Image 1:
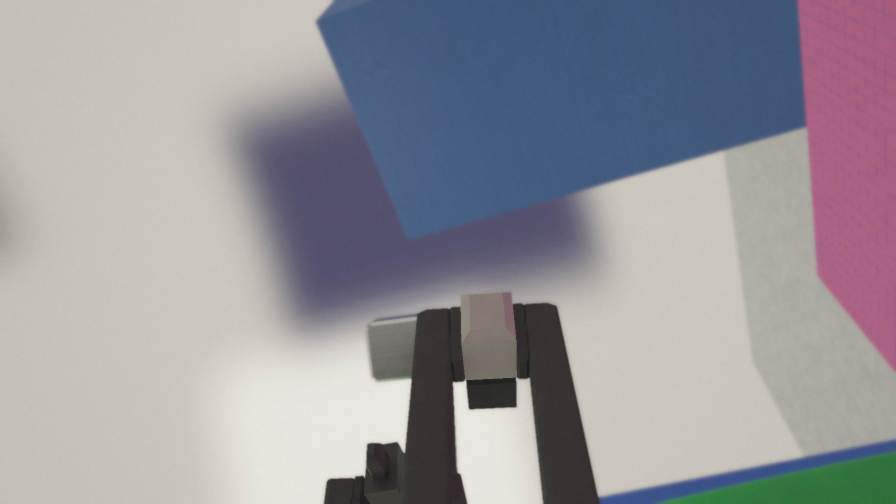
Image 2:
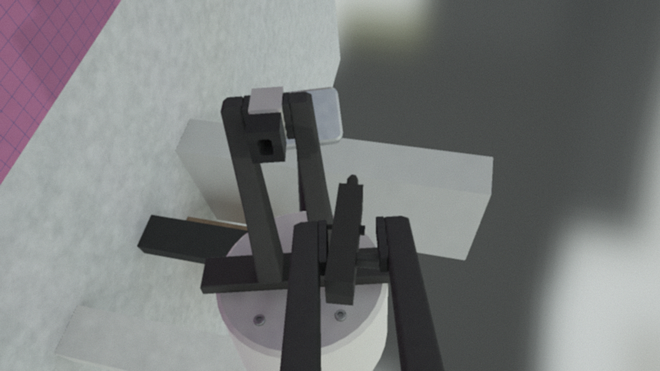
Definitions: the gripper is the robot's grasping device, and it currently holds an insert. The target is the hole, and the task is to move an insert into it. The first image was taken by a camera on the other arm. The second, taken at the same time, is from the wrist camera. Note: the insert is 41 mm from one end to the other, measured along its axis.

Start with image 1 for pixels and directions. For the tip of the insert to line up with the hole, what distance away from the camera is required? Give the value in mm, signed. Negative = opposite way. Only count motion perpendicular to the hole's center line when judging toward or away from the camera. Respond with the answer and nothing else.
8
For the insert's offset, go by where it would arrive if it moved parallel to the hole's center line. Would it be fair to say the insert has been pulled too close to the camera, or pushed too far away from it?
pulled
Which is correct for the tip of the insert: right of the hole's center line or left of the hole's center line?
left
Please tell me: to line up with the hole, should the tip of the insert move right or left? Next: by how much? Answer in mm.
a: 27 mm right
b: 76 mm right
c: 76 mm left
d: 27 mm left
a
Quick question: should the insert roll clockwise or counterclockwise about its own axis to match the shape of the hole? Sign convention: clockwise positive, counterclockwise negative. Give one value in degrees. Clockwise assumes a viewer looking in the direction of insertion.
-2
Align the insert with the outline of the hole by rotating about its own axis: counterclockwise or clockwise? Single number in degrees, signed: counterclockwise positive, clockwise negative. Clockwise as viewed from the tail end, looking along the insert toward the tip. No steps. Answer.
2
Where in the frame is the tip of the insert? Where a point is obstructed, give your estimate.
(370, 448)
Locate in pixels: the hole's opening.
(491, 384)
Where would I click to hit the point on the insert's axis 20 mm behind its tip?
(396, 493)
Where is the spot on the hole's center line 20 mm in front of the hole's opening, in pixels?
(494, 433)
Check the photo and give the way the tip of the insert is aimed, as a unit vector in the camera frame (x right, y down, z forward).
[-0.22, -0.71, -0.67]
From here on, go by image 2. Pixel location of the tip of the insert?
(353, 177)
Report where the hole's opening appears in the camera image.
(265, 147)
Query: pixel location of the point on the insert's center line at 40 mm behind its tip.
(339, 290)
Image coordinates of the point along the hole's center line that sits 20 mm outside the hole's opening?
(260, 197)
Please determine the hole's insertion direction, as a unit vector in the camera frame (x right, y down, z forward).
[-0.02, -0.71, 0.70]
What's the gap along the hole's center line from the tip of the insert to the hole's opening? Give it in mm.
3 mm
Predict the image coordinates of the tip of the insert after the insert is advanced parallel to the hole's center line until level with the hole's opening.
(353, 171)
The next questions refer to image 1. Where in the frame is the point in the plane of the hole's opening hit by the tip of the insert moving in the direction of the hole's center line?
(368, 442)
